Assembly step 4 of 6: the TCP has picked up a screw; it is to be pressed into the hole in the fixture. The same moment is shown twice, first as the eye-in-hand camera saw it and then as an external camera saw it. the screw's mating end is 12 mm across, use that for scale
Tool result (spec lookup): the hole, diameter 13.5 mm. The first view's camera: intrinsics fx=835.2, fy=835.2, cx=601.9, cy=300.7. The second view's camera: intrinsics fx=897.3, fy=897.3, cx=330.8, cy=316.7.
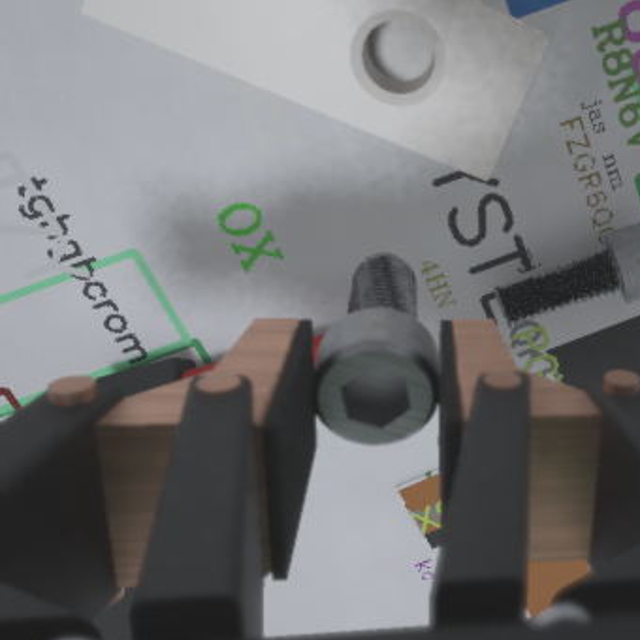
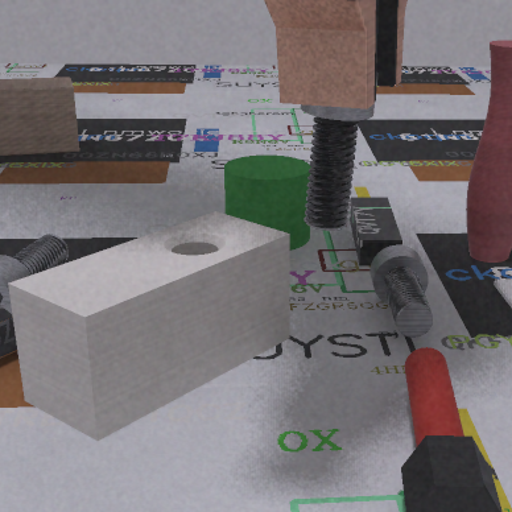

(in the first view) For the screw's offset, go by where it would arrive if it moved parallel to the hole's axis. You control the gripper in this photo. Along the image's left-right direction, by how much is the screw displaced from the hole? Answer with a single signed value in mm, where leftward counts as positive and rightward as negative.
+5.8 mm
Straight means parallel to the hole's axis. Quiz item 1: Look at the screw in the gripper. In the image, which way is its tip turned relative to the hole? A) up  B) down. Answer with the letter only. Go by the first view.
A
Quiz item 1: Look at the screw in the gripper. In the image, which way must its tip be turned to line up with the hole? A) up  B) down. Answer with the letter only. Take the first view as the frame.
B
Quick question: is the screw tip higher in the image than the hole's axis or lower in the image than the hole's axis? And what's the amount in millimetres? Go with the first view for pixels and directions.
lower, 39.5 mm
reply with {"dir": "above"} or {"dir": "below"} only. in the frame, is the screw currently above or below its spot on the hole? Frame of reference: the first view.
{"dir": "below"}
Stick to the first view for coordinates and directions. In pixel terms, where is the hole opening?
(398, 58)
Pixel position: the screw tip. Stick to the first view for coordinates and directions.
(385, 280)
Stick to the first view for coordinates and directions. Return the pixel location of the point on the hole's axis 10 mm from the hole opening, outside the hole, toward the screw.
(397, 65)
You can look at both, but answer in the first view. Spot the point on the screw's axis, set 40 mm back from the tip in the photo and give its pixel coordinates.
(376, 392)
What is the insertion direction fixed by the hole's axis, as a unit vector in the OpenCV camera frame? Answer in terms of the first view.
[-0.20, -0.37, 0.91]
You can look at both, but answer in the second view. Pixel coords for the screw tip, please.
(325, 223)
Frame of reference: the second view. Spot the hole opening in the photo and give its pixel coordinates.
(194, 243)
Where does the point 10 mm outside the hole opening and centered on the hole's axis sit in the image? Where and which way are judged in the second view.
(193, 210)
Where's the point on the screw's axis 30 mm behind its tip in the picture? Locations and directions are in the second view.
(336, 112)
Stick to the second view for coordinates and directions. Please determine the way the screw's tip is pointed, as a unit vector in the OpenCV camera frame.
[-0.10, 0.89, 0.45]
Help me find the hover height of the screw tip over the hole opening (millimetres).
12.1 mm
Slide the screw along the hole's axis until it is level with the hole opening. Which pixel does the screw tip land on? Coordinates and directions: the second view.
(324, 265)
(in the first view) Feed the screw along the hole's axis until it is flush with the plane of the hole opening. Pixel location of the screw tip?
(387, 259)
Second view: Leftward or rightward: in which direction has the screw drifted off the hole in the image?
Rightward
